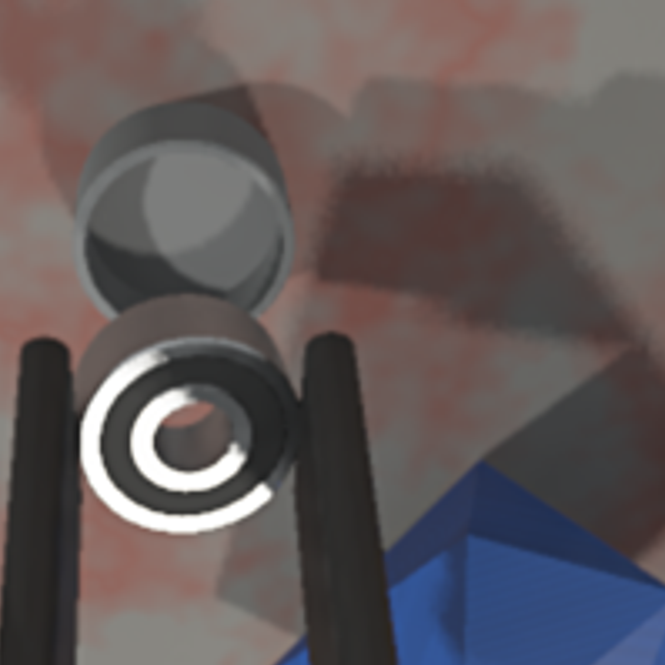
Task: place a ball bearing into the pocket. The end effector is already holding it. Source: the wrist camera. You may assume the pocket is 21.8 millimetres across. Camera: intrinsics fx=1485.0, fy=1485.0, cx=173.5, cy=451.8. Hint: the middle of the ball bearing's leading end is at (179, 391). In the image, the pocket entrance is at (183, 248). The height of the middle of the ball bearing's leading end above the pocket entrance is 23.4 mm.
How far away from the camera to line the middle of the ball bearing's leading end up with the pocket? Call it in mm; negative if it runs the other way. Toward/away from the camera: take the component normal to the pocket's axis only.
-4.4

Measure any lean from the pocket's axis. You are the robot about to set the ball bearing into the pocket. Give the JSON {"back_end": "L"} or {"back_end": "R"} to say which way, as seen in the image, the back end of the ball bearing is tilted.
{"back_end": "R"}

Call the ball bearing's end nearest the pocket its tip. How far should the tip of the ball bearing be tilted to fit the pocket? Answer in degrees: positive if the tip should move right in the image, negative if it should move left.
+7°
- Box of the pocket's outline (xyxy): [83, 153, 283, 336]
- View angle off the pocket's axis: 25 deg
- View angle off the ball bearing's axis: 31 deg
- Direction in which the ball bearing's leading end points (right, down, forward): [-0.14, -0.53, 0.84]
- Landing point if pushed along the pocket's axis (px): (176, 284)
